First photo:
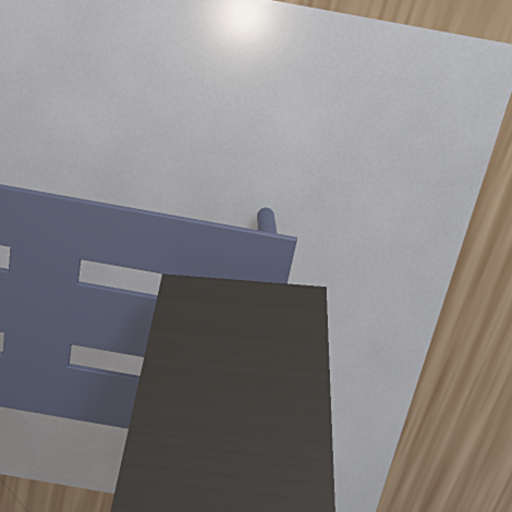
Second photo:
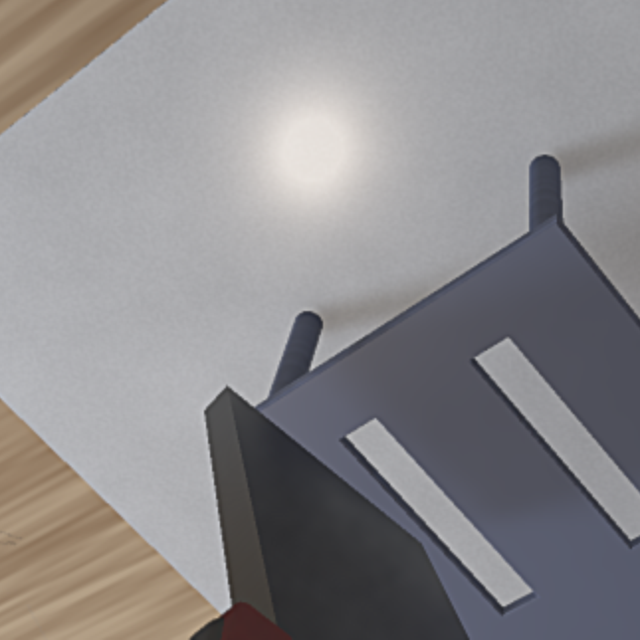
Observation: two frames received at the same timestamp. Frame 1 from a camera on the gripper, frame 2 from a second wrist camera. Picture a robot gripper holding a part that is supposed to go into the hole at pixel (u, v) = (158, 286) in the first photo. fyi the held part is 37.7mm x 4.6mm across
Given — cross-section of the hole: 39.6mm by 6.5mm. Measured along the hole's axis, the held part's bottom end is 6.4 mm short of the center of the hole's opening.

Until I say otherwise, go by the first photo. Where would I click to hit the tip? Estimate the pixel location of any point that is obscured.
(243, 286)
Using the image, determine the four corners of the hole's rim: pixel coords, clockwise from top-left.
(79, 259), (240, 288), (235, 312), (76, 284)
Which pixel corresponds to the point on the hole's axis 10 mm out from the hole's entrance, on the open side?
(153, 303)
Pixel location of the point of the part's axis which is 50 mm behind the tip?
(225, 490)
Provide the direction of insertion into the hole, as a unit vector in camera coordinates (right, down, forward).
[0.05, -0.34, 0.94]
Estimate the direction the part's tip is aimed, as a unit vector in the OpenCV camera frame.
[0.10, -0.68, 0.73]
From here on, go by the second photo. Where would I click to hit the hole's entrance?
(441, 520)
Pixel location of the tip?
(316, 478)
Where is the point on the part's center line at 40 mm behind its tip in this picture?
(367, 626)
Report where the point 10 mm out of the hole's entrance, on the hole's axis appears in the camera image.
(436, 568)
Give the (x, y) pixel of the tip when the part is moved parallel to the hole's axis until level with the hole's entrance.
(323, 450)
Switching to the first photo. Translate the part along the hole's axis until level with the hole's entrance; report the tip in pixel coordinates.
(243, 276)
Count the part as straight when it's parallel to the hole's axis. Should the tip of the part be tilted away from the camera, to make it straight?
Yes
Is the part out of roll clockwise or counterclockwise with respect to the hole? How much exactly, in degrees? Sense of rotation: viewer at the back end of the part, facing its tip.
counterclockwise, 7 degrees
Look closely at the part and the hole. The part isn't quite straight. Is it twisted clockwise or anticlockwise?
anticlockwise
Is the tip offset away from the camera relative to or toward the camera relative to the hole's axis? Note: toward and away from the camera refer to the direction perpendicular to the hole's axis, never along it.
toward
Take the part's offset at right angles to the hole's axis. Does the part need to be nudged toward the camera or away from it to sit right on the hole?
Away from it
